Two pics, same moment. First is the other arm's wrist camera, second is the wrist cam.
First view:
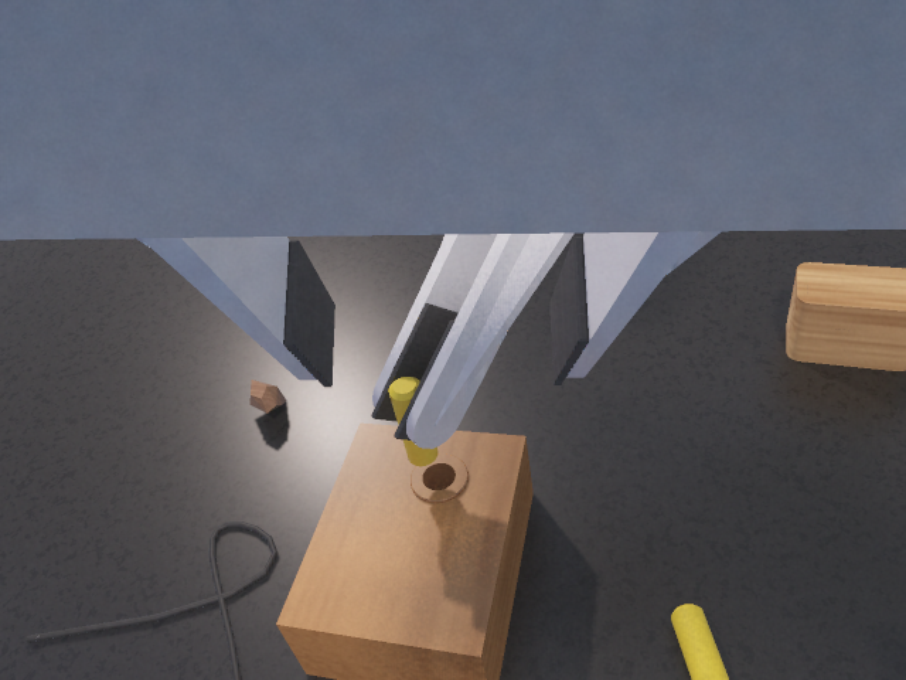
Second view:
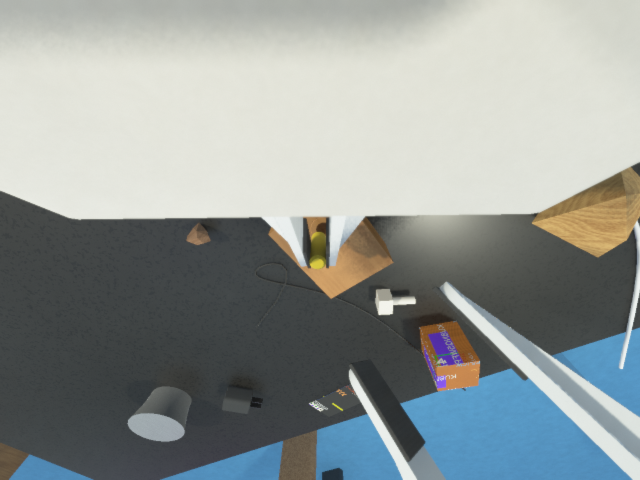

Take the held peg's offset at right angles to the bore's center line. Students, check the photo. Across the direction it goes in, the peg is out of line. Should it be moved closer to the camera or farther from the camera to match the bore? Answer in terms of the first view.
Closer
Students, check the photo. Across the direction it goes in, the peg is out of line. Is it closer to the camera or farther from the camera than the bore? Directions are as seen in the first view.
Farther
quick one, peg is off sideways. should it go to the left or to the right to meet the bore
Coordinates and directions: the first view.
to the right
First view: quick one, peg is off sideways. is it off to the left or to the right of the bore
to the left
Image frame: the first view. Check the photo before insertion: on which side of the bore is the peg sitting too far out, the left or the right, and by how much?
The left, 3.3 mm
